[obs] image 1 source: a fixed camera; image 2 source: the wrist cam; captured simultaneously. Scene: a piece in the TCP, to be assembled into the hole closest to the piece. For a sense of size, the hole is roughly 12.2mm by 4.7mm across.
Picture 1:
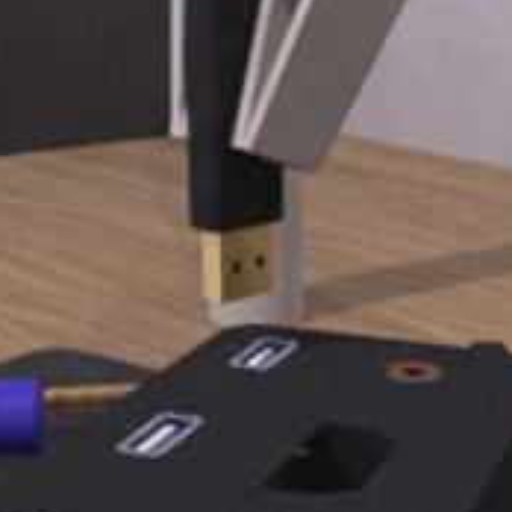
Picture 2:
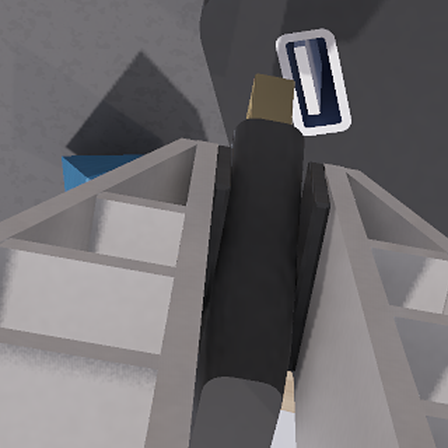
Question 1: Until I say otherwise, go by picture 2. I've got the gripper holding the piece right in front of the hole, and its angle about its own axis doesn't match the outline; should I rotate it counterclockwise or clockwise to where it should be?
Rotate it 22.0° counterclockwise.

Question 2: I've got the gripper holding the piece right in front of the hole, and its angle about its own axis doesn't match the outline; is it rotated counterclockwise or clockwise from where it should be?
It's rotated 22.0° clockwise from where it should be.

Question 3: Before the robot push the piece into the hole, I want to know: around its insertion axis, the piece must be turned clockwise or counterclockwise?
Counterclockwise

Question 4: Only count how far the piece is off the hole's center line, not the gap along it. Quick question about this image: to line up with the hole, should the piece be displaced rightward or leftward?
It should be displaced rightward.

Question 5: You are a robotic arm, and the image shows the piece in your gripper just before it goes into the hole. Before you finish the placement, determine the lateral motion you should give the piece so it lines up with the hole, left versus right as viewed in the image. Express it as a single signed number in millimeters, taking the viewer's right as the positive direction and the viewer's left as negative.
+5.3 mm

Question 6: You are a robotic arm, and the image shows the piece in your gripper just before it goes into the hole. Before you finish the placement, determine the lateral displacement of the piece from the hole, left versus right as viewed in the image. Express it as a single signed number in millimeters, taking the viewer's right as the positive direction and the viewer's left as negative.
-5.3 mm
